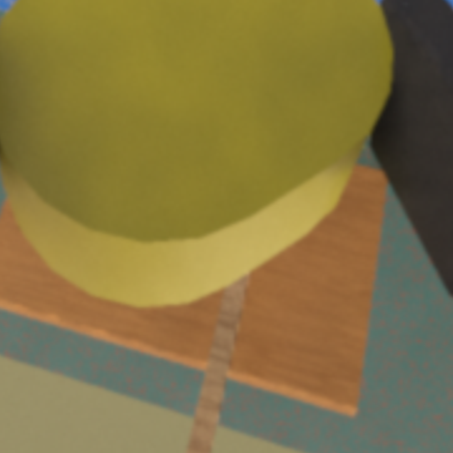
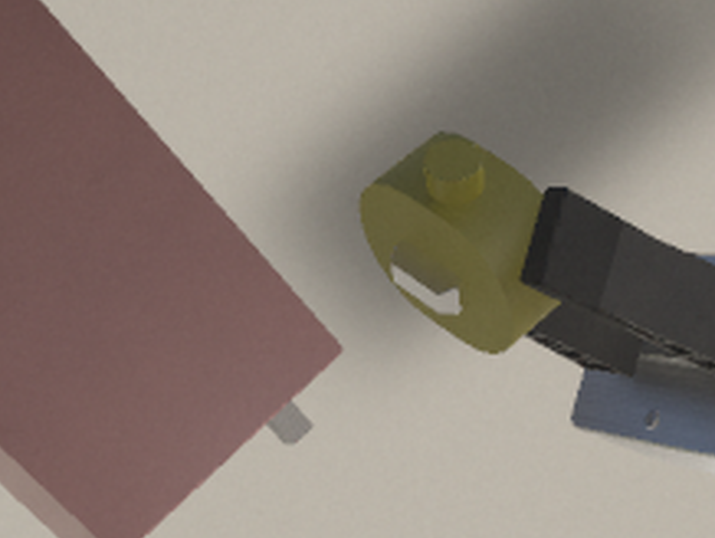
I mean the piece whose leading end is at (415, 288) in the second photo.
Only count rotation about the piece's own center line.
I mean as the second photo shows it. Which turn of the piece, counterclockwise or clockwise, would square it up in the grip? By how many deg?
counterclockwise, 32°
